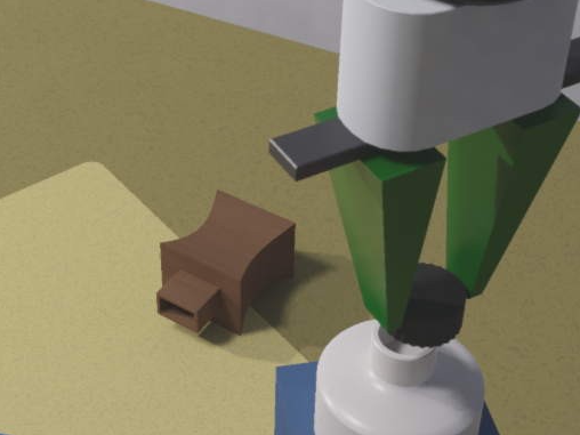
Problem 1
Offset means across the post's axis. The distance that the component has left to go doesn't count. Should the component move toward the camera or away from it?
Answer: away
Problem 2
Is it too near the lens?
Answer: Yes
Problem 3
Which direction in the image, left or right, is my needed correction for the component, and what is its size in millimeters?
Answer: Left, 5.0 mm
